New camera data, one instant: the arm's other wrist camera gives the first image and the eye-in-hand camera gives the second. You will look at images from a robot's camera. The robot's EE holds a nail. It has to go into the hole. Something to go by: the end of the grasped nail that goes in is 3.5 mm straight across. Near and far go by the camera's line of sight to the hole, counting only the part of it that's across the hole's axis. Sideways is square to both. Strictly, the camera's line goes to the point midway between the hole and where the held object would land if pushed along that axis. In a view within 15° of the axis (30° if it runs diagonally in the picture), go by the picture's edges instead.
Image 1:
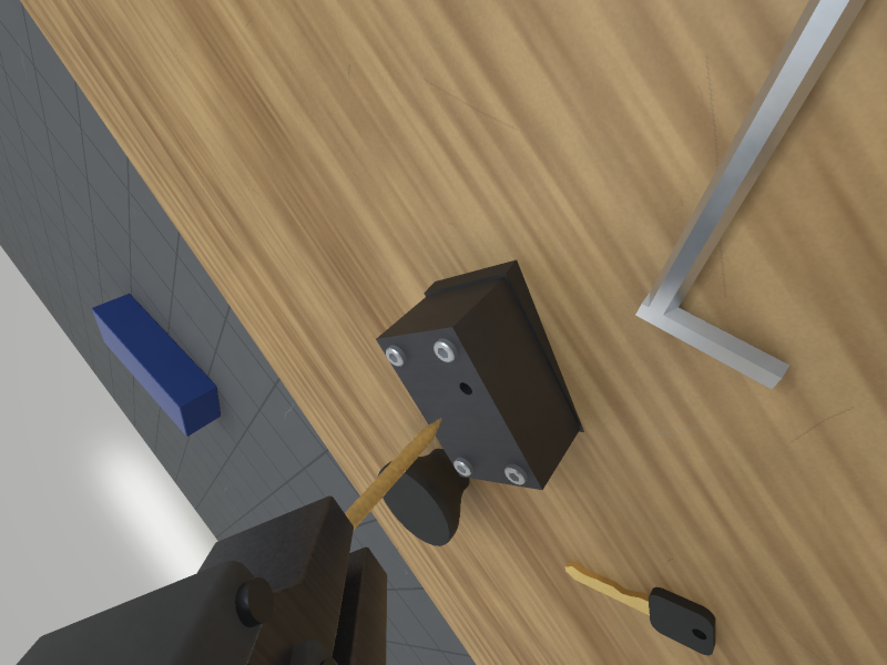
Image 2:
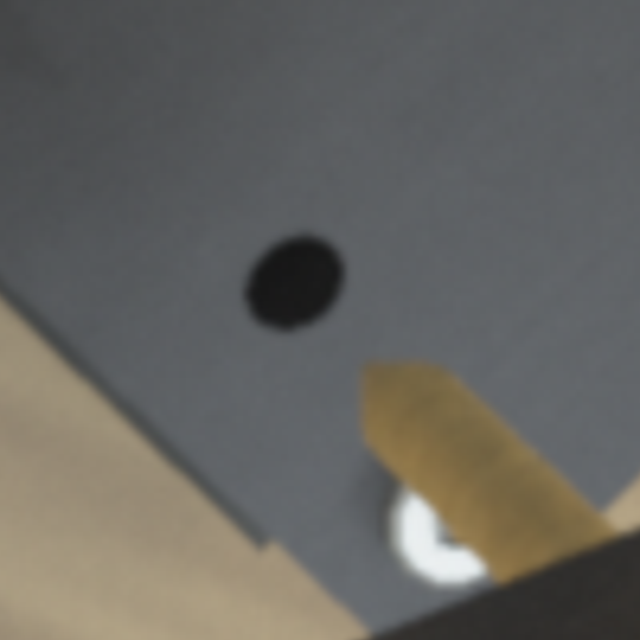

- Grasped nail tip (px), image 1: [441, 419]
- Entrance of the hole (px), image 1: [465, 388]
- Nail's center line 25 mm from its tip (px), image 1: [370, 498]
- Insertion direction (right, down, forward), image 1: [0.58, -0.55, 0.60]
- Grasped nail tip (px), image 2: [368, 367]
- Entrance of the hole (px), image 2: [295, 283]
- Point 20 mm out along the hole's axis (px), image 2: [461, 418]
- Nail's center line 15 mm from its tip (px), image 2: [501, 501]
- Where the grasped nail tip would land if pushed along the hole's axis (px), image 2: [280, 293]
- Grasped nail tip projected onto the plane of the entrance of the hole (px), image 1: [467, 389]

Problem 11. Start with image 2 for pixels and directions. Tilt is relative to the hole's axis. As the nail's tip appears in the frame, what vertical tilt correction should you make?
Tip tilted down

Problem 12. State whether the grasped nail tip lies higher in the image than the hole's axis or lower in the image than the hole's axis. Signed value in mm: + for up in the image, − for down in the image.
-0.3

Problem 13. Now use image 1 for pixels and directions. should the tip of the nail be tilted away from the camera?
no

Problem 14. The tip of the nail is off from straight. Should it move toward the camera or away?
toward
